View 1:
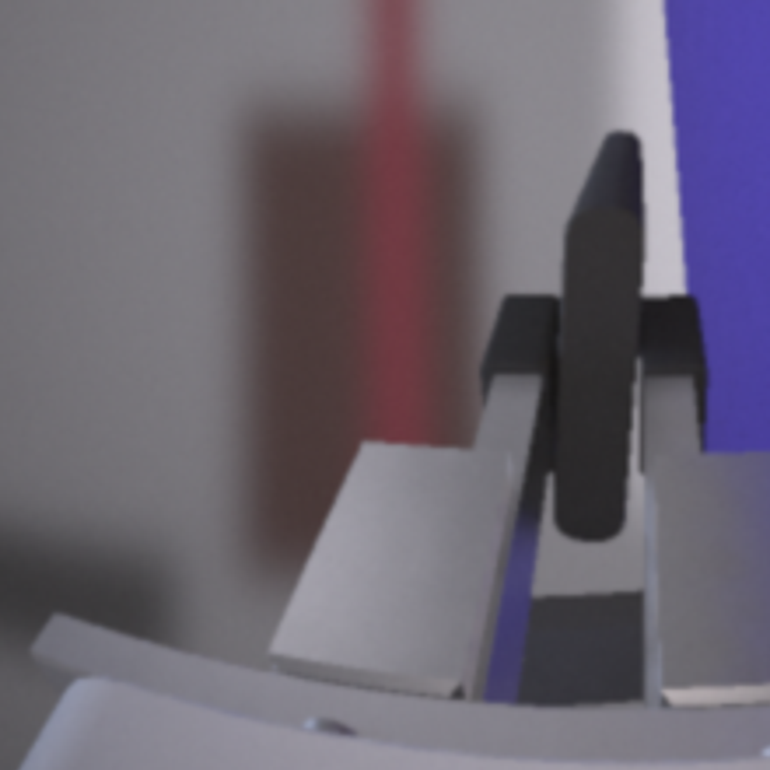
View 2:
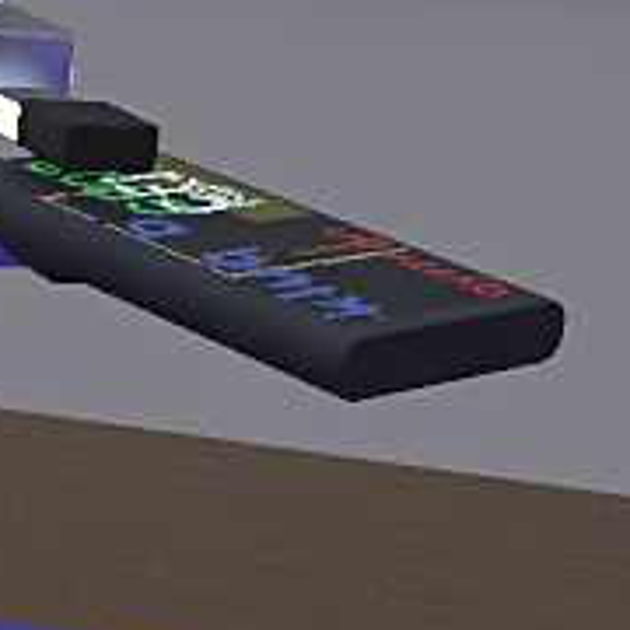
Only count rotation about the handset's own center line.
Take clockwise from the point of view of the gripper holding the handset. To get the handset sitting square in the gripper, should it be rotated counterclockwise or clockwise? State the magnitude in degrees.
Counterclockwise, 4°
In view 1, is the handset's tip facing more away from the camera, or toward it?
Away
